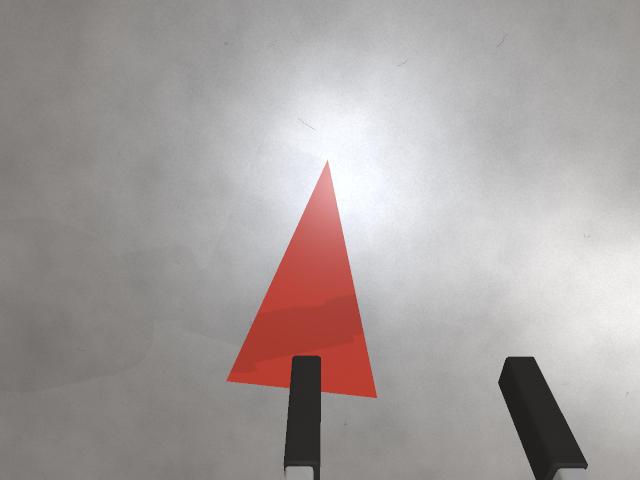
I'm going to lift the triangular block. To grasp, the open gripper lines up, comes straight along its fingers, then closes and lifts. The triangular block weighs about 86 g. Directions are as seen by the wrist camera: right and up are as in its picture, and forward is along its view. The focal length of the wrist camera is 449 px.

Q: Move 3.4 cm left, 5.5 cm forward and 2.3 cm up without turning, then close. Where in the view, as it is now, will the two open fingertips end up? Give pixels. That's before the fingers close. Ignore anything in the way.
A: [242, 280] and [371, 281]

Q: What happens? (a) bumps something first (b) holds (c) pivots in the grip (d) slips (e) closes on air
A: b

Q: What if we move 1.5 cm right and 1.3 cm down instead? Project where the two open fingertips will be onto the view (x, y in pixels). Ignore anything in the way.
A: [367, 409] and [548, 410]

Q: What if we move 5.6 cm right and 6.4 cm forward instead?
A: [443, 328] and [568, 329]

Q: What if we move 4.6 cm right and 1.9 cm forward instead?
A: [452, 354] and [611, 354]

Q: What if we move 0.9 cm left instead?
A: [293, 369] and [473, 369]
